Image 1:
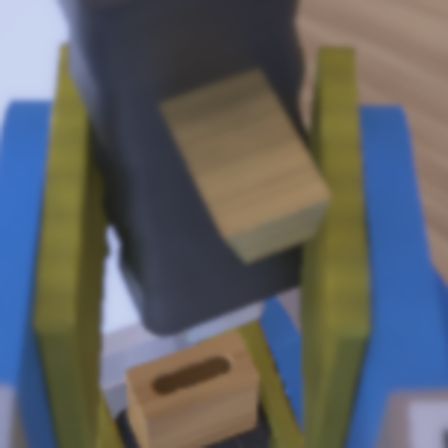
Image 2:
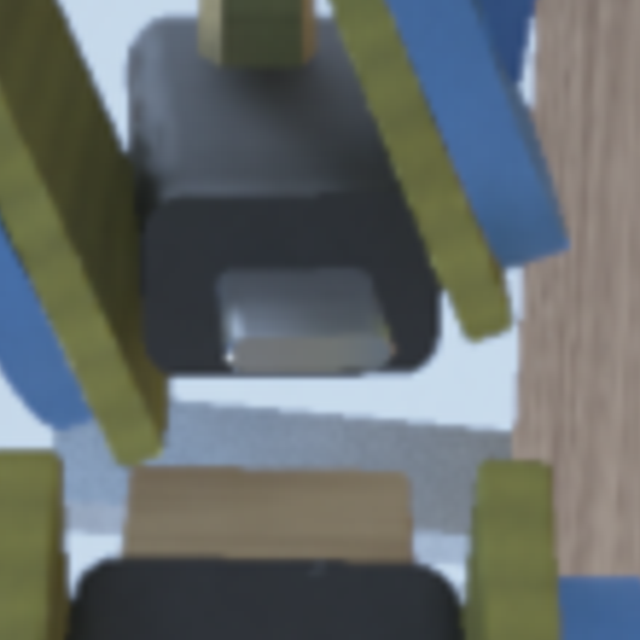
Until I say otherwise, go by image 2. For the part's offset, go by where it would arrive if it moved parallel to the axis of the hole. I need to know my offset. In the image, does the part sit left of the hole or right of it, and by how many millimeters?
Right of it, 1.6 mm
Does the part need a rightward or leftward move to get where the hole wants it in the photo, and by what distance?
Leftward, 1.6 mm
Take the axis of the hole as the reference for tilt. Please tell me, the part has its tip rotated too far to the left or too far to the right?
Too far to the right.
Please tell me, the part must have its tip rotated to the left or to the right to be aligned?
To the left.
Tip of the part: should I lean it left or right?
Left.
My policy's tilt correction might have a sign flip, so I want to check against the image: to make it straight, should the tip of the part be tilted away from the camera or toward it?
The tip should be tilted away from the camera.
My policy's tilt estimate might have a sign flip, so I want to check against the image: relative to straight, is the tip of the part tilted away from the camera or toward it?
The tip is tilted toward the camera.
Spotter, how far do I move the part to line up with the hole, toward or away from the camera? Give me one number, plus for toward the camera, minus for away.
-2.4 mm
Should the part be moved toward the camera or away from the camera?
away from the camera
